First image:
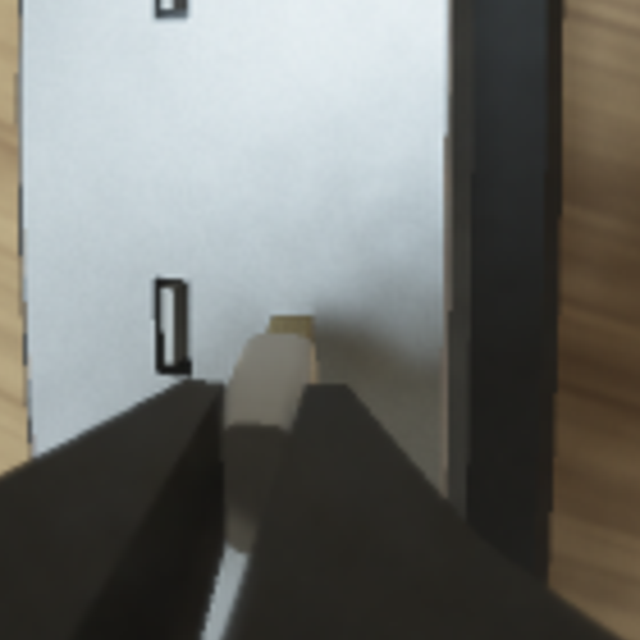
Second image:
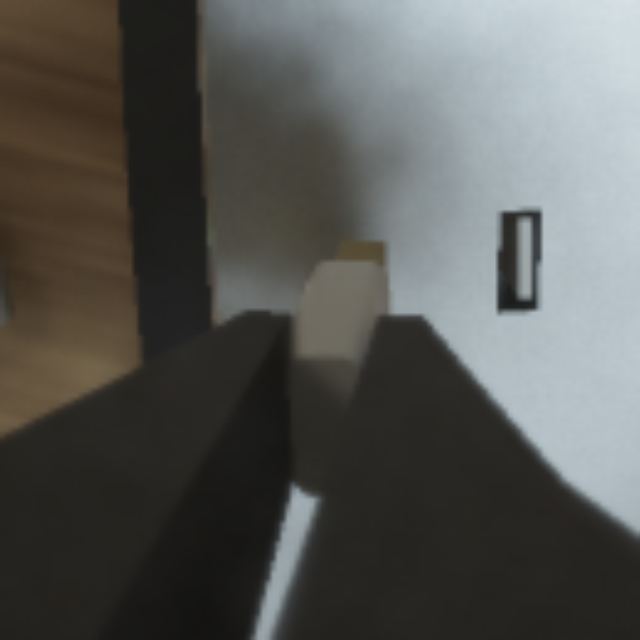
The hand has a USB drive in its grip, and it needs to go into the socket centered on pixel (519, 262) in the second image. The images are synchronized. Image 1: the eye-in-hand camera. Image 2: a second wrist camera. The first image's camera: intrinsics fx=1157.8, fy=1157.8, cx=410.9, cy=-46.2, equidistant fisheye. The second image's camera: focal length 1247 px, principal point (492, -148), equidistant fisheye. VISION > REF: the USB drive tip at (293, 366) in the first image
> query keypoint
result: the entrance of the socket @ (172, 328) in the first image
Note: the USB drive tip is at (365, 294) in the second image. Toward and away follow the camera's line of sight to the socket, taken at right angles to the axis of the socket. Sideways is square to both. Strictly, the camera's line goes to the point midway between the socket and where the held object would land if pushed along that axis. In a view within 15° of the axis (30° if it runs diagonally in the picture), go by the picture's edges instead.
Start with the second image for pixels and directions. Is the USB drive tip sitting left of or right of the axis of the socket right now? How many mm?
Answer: 15.9 mm left
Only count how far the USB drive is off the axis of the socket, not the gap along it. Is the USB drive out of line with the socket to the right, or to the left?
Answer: left
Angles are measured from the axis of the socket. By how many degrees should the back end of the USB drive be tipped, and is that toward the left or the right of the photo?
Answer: 10.8°, toward the right.
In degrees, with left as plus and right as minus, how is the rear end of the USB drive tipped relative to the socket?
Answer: +10.8°
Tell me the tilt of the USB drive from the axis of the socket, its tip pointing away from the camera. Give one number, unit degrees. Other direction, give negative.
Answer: 9.3
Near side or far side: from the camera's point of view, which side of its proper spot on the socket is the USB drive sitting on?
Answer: Near side
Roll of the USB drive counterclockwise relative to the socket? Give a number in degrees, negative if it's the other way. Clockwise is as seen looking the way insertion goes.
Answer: 0.0
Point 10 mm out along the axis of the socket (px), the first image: (134, 348)
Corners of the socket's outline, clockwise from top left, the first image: (153, 276), (189, 280), (191, 378), (155, 373)
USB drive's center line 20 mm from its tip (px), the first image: (272, 439)
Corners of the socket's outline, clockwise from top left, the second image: (498, 212), (541, 208), (539, 310), (497, 314)
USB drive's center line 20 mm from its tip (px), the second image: (342, 373)
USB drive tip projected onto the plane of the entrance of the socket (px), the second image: (355, 268)
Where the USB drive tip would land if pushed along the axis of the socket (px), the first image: (314, 349)
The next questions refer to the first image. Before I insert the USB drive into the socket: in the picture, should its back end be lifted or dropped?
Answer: Lifted
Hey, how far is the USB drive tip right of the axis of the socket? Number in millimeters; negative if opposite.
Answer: 17.9
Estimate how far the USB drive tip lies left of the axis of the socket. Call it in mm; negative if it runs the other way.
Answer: -17.9
